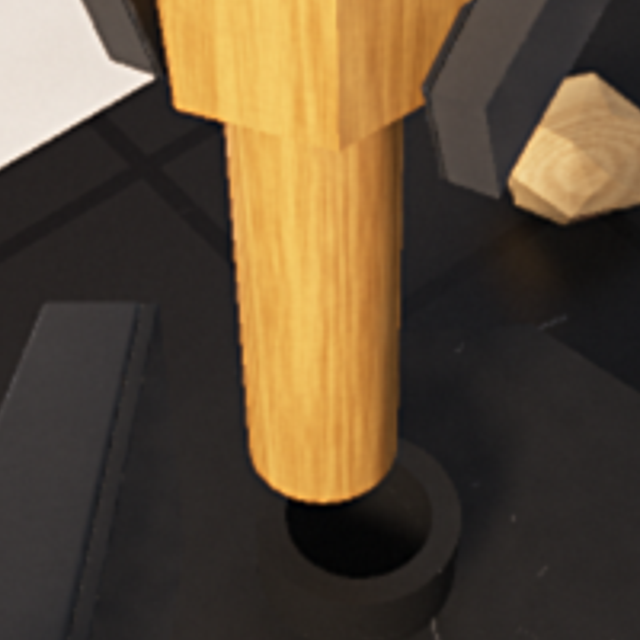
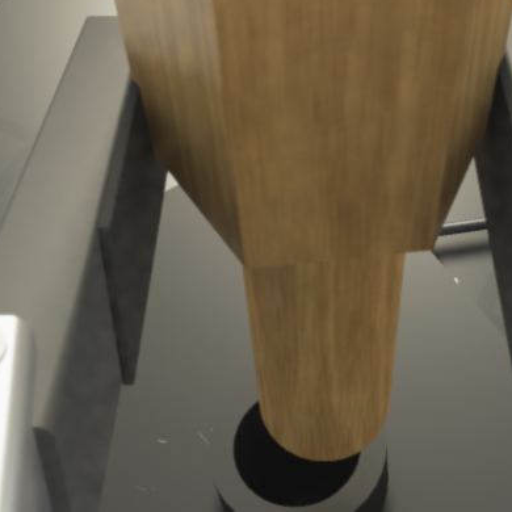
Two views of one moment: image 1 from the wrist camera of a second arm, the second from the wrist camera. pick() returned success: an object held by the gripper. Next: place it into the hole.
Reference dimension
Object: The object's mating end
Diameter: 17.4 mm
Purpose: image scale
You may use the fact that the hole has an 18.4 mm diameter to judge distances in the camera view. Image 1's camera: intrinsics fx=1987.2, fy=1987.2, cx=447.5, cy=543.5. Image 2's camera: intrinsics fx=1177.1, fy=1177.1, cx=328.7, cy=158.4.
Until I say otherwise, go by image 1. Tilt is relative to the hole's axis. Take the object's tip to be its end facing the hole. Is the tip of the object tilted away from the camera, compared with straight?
No

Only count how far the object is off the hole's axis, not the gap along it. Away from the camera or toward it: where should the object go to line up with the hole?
Toward it

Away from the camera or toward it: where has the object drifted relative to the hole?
Away from it

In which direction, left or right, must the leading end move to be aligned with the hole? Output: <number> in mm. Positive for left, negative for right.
-4.6

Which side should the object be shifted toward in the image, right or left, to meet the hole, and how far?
Right, 4.6 mm

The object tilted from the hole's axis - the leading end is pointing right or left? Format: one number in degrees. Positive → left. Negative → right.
-2

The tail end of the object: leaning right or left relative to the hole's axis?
left
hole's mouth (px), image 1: (359, 514)
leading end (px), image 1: (323, 443)
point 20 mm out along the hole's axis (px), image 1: (363, 424)
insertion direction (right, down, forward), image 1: [-0.06, 0.51, 0.86]
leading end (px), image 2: (324, 397)
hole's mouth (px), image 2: (297, 444)
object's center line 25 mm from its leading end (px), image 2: (323, 312)
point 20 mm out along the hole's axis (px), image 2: (284, 379)
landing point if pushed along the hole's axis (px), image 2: (330, 440)
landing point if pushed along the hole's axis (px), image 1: (322, 502)

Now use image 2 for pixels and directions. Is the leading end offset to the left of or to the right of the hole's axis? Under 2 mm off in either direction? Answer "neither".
right
